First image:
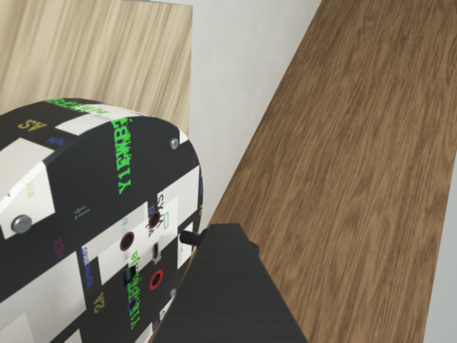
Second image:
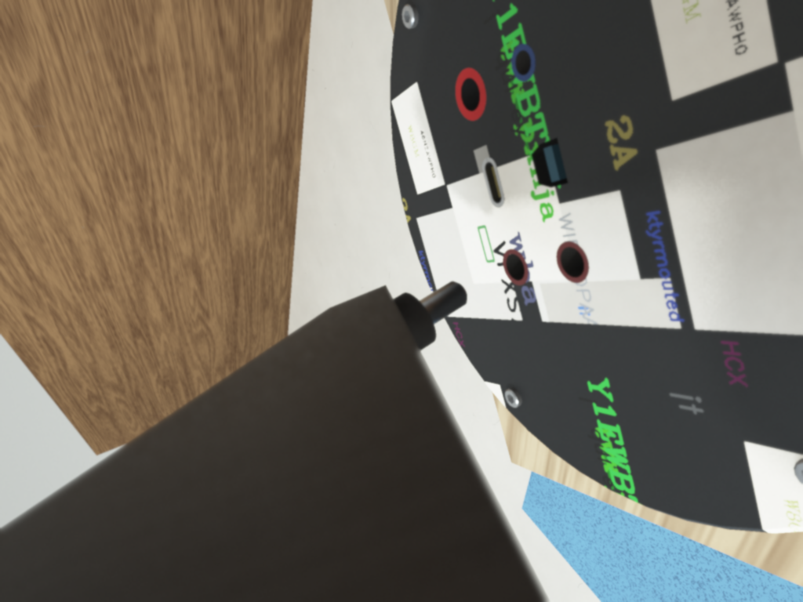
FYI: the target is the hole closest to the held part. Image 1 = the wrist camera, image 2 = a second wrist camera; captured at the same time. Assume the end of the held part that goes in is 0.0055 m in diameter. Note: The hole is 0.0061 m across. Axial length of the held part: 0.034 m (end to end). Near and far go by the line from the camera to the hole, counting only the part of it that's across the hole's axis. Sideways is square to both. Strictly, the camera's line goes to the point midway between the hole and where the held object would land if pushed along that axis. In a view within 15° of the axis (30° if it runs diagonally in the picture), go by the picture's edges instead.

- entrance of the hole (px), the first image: (154, 219)
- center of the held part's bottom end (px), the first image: (181, 236)
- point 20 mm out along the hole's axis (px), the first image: (192, 235)
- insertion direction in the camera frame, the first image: [-0.89, -0.28, 0.36]
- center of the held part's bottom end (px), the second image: (461, 291)
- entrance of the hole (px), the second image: (515, 267)
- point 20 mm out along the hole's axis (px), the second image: (439, 295)
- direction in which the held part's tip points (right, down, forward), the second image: [0.80, -0.47, 0.38]
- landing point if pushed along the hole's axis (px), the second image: (524, 267)
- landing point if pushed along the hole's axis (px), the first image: (150, 222)
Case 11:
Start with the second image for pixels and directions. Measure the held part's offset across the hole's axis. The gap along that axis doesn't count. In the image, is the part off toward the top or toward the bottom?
Bottom
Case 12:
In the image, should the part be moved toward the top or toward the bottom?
Top
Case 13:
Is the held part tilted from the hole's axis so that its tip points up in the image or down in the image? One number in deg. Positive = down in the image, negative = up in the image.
-10
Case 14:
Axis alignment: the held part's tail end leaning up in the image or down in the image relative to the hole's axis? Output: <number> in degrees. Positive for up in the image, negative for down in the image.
-10
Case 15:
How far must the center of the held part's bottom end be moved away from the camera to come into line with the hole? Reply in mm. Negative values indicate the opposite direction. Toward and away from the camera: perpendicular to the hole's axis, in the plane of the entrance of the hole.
2.9
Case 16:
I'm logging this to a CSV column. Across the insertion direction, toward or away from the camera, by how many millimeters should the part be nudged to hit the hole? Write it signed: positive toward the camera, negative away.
-2.9
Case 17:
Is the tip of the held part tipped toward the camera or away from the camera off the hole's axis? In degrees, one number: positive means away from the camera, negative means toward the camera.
-2
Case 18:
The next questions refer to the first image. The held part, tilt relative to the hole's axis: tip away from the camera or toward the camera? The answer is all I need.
away
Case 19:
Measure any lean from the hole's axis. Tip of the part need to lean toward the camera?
Yes
